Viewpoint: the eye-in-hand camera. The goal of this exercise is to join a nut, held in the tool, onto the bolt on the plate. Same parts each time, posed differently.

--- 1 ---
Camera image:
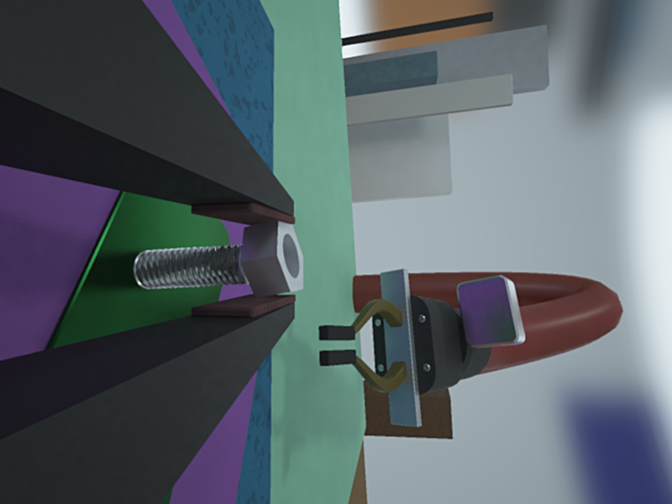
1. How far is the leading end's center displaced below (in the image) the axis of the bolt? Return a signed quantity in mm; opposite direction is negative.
0
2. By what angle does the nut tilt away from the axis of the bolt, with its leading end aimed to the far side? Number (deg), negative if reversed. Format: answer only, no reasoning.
0
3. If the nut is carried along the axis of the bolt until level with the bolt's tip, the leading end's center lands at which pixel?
[245, 263]

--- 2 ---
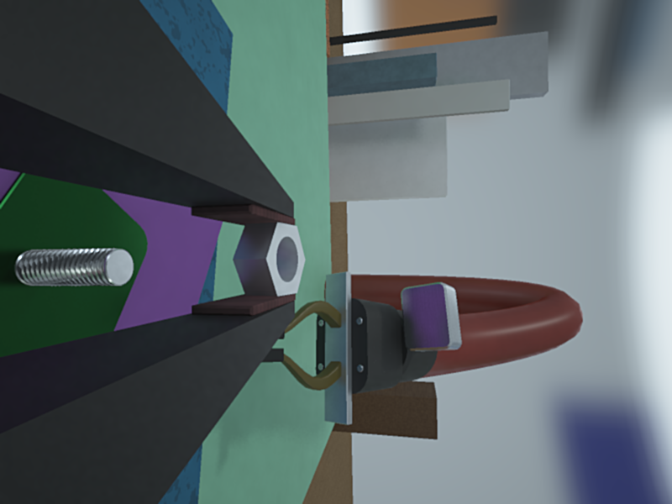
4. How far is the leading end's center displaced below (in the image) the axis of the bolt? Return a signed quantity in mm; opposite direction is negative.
-2
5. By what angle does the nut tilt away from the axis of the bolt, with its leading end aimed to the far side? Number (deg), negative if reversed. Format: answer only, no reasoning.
+9
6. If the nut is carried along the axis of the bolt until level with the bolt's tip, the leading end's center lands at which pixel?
[114, 261]

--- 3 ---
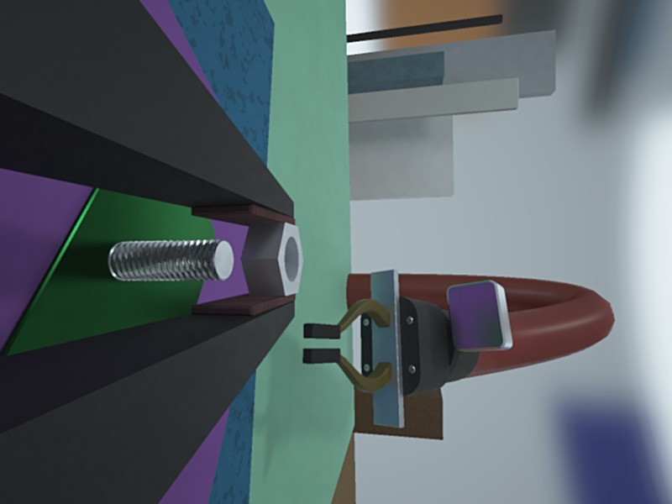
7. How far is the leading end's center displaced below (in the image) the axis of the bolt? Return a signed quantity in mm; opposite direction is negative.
0
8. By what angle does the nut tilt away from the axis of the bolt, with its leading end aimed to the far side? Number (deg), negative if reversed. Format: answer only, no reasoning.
0
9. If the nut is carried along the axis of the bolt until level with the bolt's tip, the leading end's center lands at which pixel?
[224, 260]

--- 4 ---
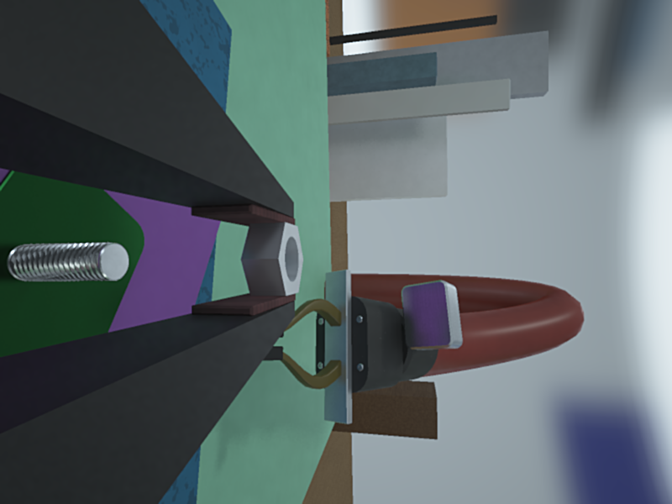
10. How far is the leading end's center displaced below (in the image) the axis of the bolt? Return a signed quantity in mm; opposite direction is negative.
0
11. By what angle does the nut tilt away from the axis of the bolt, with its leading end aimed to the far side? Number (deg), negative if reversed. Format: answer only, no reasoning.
0
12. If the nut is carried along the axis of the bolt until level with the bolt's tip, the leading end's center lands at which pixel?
[114, 261]

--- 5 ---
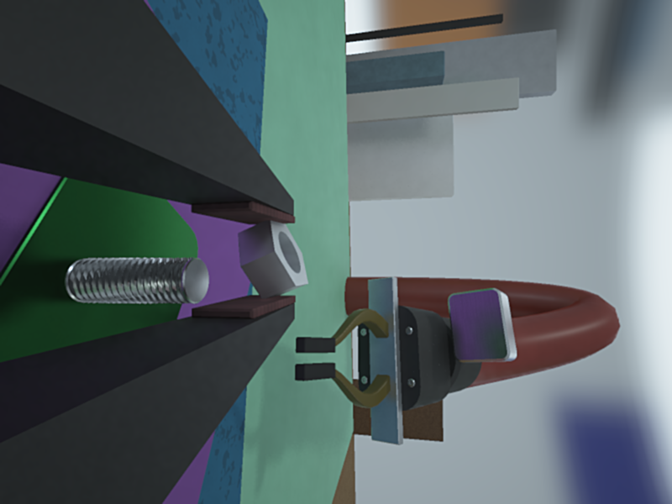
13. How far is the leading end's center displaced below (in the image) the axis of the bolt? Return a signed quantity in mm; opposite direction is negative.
-4
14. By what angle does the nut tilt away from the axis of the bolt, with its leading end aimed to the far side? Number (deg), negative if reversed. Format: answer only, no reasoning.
+1
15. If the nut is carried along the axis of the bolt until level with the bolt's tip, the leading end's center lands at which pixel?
[223, 266]

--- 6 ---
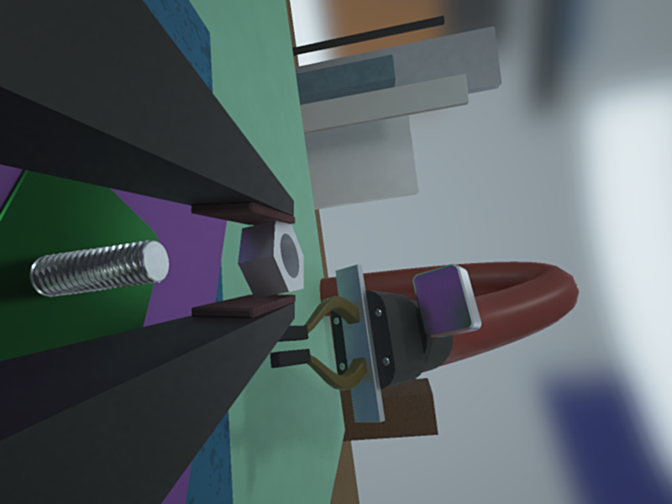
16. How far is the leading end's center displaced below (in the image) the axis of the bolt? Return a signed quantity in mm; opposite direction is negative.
+4
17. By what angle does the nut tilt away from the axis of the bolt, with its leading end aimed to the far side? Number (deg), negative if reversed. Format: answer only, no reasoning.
+6
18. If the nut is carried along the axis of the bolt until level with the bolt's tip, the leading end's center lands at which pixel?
[172, 274]

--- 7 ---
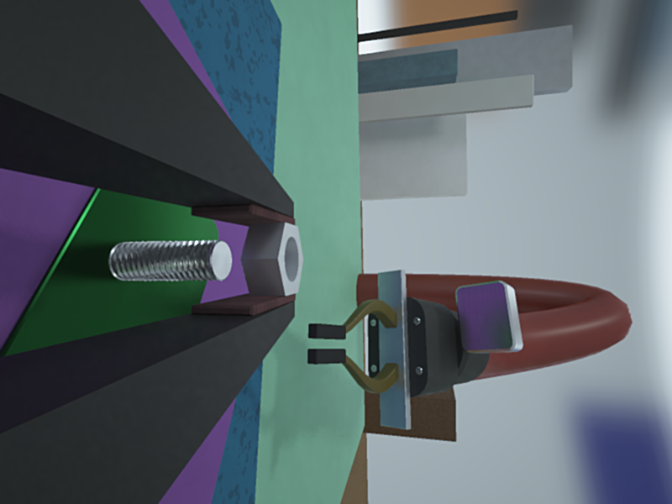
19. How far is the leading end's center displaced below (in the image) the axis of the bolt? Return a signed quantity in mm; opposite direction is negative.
0
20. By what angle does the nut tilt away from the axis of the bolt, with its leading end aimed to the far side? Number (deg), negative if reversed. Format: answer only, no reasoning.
-2
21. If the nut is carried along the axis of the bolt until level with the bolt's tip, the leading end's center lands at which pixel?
[222, 259]

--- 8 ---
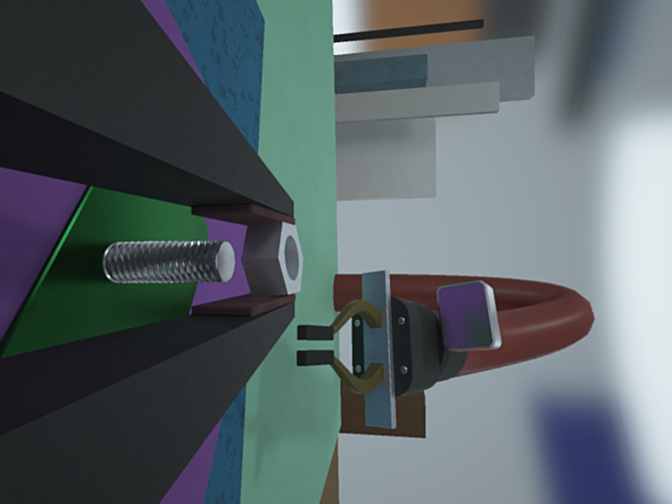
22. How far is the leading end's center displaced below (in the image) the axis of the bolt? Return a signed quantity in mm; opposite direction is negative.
0
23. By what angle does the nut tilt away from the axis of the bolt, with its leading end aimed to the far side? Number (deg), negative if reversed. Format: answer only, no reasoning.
+2
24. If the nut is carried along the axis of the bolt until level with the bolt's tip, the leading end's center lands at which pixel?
[230, 261]
